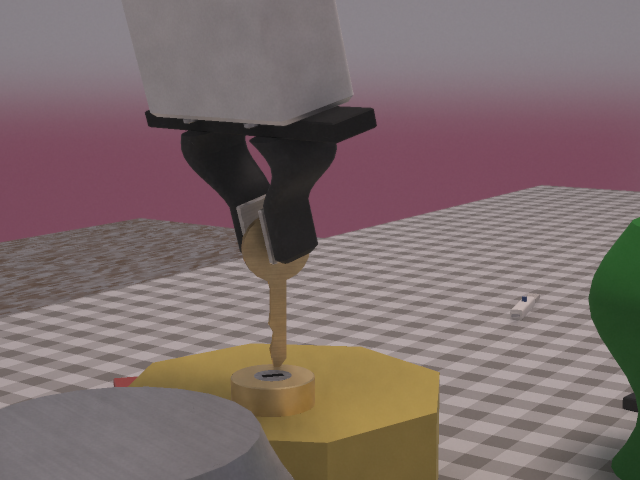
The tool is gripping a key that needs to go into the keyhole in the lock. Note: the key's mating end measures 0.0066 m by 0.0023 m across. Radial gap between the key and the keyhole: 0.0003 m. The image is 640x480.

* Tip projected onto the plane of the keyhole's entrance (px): x=276, y=367
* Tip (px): x=276, y=366
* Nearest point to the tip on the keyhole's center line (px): x=272, y=374
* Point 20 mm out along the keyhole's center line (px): x=272, y=316
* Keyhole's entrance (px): x=272, y=375
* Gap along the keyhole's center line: 0.4 mm
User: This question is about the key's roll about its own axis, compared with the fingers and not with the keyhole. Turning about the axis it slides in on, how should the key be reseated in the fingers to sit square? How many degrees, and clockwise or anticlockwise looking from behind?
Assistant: 24.2 degrees anticlockwise
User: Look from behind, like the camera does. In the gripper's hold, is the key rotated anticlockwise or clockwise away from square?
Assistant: It's rotated clockwise by 24.2 degrees.
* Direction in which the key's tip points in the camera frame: [0.00, 0.98, 0.20]
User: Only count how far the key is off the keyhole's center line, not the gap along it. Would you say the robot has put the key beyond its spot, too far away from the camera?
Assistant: Yes
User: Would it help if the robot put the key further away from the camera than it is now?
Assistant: No
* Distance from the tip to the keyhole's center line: 9.8 mm
